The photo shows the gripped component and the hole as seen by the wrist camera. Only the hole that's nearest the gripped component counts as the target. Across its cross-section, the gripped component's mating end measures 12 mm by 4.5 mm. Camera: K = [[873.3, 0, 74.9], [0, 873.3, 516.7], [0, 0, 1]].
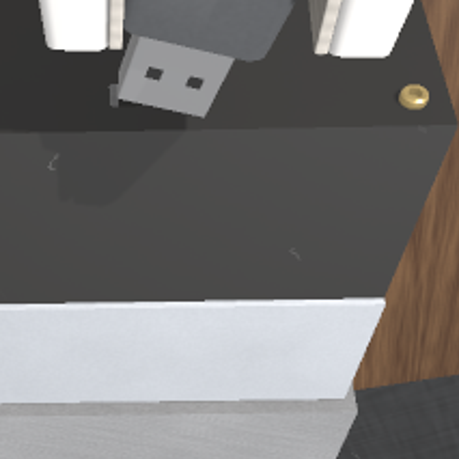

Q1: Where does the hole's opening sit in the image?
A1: (151, 94)
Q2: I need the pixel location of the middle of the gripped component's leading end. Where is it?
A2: (161, 94)
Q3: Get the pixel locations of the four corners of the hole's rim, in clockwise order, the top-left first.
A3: (109, 84), (192, 82), (194, 104), (109, 106)
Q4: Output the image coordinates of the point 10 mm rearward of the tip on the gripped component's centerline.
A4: (186, 37)
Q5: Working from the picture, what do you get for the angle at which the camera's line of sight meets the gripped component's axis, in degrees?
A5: 43.0°
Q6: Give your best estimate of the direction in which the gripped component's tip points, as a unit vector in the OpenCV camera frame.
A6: [-0.21, 0.23, 0.95]
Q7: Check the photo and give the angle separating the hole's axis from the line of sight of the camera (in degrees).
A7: 53.3°
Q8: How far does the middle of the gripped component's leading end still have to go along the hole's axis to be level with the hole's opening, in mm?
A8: 9.8 mm
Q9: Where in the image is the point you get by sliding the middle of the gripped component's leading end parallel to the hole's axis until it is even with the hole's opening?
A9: (157, 156)
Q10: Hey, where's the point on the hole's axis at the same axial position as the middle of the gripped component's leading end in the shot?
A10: (155, 31)
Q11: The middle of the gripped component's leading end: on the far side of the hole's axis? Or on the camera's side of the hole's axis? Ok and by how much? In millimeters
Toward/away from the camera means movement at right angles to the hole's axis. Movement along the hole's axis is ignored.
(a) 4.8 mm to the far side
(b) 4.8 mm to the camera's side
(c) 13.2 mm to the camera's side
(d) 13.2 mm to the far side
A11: c
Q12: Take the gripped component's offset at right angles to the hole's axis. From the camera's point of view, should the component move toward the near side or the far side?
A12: Toward the far side.
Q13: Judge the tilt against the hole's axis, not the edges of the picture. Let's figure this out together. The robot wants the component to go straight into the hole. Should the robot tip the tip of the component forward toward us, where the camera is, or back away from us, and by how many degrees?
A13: Forward toward us, 12.4 degrees.
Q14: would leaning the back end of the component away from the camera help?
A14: yes
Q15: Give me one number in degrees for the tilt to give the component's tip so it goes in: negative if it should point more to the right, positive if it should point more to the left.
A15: -14.2°
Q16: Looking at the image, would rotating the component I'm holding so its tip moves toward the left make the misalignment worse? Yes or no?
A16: Yes
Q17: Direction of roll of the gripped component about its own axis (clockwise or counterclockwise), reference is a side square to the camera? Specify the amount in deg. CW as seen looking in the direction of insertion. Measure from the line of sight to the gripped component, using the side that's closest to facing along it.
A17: Counterclockwise, 16.7°
